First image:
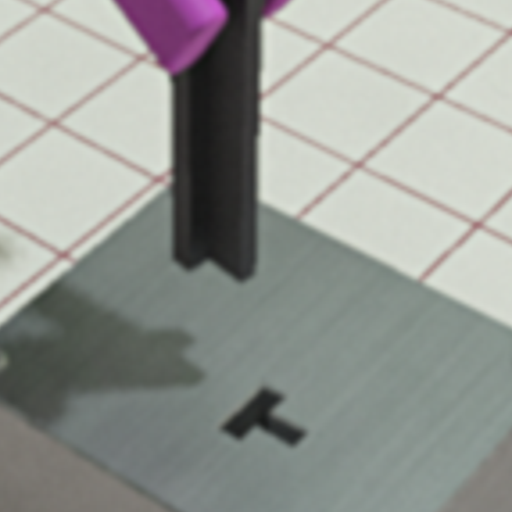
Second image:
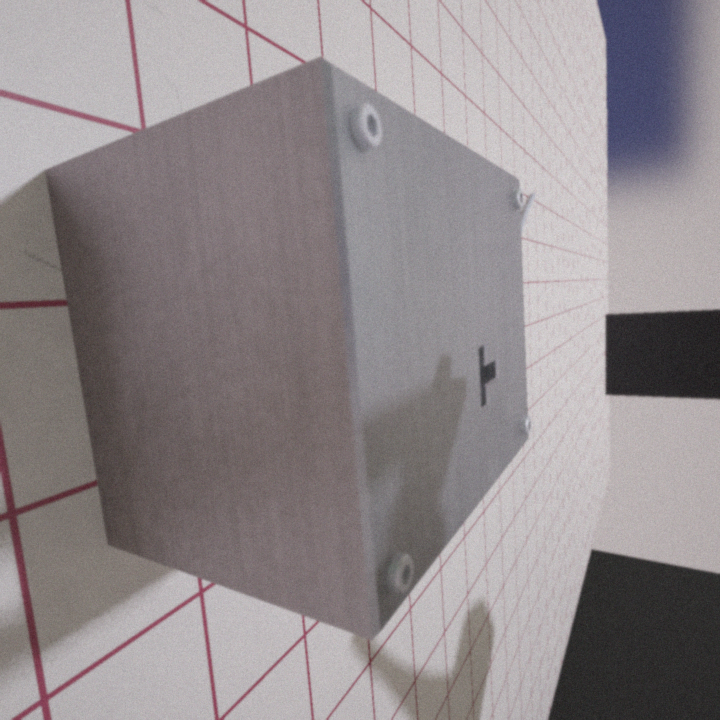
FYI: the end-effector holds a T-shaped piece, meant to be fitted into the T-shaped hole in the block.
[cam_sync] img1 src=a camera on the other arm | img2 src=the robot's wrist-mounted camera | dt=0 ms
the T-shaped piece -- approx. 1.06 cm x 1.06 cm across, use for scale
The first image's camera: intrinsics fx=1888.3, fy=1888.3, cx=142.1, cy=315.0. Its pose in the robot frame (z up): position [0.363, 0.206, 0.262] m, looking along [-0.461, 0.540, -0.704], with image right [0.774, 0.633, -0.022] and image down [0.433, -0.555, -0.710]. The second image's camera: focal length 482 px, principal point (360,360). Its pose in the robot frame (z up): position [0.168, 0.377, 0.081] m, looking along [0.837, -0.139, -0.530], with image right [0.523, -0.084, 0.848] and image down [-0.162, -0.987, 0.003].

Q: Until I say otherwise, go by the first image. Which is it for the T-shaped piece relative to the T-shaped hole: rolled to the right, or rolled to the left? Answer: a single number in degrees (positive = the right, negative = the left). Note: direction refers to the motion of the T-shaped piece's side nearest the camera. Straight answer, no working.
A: -9
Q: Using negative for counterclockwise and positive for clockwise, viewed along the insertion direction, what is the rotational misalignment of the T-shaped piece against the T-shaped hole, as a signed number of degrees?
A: +9°
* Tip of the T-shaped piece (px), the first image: (223,261)
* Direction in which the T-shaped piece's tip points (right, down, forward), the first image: [0.02, 0.71, 0.70]
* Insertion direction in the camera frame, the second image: [-0.85, 0.00, 0.53]
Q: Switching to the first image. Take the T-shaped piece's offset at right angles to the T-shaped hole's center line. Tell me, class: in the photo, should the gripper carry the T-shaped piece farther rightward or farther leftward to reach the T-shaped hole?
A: It should carry it farther rightward.
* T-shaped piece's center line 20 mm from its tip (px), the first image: (224,155)
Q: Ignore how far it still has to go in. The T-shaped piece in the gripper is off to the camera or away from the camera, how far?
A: Away from the camera, 12 mm.
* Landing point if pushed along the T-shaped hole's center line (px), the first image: (222,360)
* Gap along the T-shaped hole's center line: 21 mm
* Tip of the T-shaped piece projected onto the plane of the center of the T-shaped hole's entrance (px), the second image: (463,355)
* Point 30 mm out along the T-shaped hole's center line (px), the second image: (683,377)
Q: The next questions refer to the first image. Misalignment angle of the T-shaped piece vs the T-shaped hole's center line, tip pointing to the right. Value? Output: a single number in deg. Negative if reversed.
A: 0
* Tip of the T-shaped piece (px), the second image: (608,354)
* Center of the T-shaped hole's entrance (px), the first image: (270,422)
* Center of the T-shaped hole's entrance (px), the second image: (489,373)
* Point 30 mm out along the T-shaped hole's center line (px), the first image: (275,275)
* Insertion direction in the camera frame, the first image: [0.02, 0.71, 0.70]
